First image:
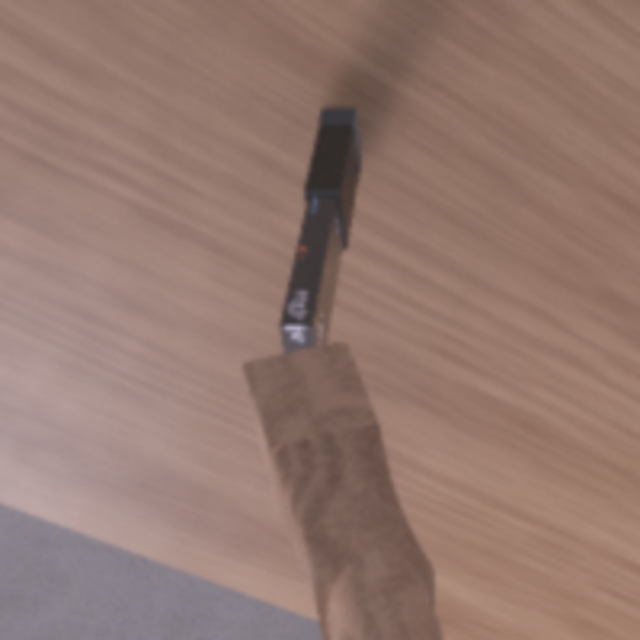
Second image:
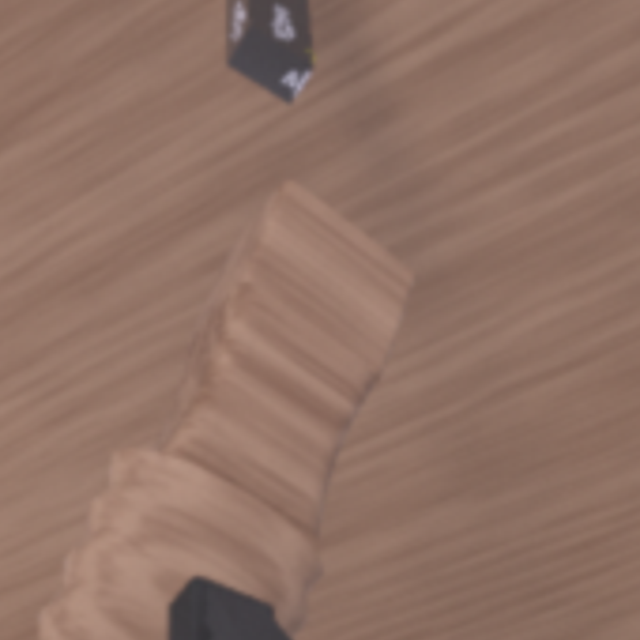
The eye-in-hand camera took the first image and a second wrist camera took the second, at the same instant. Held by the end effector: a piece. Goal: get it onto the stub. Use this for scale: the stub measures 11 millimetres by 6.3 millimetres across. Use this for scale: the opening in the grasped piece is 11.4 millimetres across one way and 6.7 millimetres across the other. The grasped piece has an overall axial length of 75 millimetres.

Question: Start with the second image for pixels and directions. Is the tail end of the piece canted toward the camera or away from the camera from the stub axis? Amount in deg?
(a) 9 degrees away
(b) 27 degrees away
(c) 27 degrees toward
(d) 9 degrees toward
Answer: a
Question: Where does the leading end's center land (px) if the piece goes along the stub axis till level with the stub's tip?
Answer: (310, 137)
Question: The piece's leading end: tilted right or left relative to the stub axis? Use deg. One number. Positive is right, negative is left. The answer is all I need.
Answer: +19
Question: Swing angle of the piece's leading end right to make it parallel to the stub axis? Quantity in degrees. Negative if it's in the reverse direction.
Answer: -19
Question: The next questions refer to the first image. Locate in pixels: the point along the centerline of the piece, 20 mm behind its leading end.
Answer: (336, 496)
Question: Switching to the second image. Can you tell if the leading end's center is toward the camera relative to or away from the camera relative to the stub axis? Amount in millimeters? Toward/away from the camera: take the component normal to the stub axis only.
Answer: 11.0 mm away
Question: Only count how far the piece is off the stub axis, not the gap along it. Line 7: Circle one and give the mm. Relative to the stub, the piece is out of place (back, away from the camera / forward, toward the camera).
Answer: Back, away from the camera, 11.0 mm
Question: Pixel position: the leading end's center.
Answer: (321, 262)
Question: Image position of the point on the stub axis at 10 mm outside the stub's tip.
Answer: (272, 100)
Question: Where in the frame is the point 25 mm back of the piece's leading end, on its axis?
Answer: (265, 403)
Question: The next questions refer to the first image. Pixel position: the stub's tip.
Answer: (300, 353)
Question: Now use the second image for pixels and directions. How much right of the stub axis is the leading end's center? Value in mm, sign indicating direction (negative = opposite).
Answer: +5.2
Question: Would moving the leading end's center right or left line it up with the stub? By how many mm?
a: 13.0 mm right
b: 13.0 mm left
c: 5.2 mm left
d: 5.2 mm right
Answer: c
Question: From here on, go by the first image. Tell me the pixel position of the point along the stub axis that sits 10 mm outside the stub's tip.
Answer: (294, 384)
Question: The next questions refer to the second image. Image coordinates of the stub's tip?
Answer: (270, 66)
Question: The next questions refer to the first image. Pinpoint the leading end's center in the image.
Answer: (303, 404)
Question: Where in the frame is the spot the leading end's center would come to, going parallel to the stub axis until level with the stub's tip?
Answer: (322, 297)
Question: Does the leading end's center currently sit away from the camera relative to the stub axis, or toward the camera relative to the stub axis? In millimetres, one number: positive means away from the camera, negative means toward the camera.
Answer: -11.9
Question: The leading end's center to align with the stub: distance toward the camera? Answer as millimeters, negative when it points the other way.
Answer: -11.9
